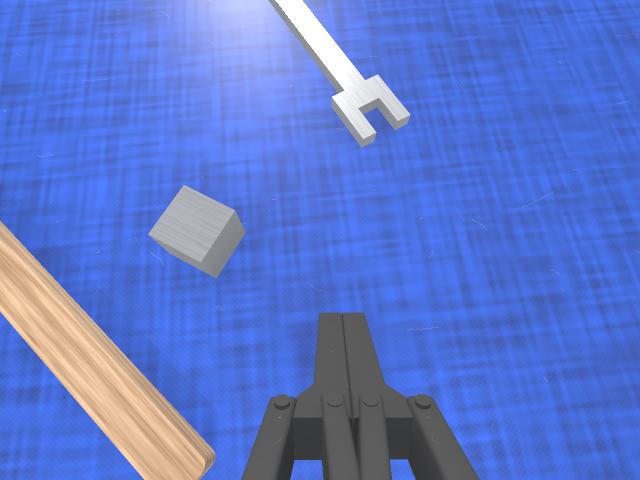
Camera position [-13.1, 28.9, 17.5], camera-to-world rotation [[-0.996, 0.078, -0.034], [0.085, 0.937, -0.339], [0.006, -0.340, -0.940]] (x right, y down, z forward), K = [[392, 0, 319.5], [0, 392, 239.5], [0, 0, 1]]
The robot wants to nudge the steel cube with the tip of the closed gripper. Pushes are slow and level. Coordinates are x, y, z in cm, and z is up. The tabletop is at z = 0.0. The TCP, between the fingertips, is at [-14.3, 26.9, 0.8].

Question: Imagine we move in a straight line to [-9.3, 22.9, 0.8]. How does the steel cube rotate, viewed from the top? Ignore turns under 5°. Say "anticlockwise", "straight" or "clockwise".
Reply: straight

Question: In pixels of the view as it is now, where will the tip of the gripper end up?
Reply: [221, 247]

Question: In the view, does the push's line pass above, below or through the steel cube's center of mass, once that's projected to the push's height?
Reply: Through it

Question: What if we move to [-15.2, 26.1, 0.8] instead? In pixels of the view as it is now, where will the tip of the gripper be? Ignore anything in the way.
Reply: [362, 307]

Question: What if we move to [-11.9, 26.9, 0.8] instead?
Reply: [284, 334]

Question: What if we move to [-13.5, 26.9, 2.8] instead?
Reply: [323, 324]

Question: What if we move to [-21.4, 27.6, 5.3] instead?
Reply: [582, 312]
